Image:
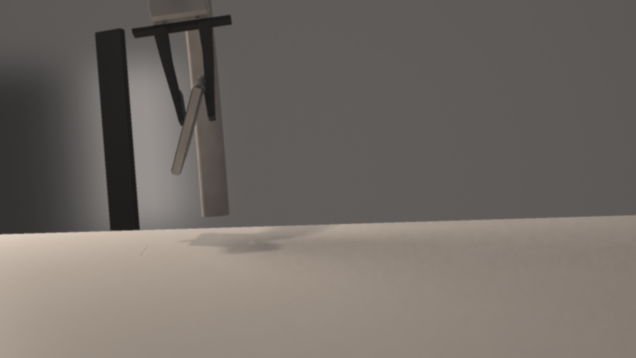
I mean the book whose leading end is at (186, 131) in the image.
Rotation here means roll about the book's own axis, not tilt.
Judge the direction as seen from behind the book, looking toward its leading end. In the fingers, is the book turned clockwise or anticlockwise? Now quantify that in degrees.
Anticlockwise, 24.4 degrees
